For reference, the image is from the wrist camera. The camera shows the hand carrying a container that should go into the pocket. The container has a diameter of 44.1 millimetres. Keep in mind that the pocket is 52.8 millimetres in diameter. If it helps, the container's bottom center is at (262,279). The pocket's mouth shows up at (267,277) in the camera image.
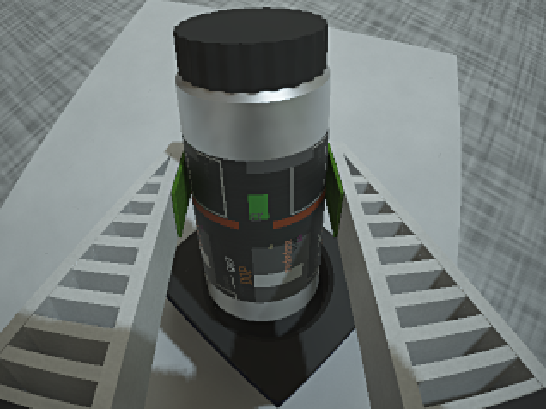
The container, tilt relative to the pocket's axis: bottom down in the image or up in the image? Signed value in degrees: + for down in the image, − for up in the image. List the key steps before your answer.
Bottom at (262,279)
50 mm back along its center line: (257,180)
If it were straight, that would be at (261,235)
The difference has a component of 62.1 px up in the image
At about 2.92 px/mm, that's 62.1 / 2.92 = 21.3 mm
Its tail end leans asin(21.3 / 50) = 25° that way, so its bottom points down in the image
Answer: 25
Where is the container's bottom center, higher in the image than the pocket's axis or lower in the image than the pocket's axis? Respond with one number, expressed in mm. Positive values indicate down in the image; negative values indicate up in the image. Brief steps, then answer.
Bottom at (262,279), pocket at (267,277)
Gap along the axis ≈ 9.9 mm
Pushed straight in, it lands at (263,285)
Its miss has a component of 8.2 px down in the image
Scale that way ≈ 2.21 px/mm
Offset = 8.2 / 2.21 = 3.7 mm
Answer: 3.7
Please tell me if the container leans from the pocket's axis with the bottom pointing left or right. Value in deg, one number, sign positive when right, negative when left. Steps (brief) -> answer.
Bottom at (262,279)
50 mm back along its center line: (257,180)
If it were straight, that would be at (261,235)
The difference has a component of 3.5 px left
At about 3.26 px/mm, that's 3.5 / 3.26 = 1.1 mm
Its tail end leans asin(1.1 / 50) = 1° that way, so its bottom points right
Answer: 1
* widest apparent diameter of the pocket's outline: 123 px
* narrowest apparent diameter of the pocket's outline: 114 px
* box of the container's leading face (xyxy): [212, 245, 313, 319]
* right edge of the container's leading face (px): (312,277)
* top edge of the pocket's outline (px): (267,221)
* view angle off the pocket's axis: 15 degrees
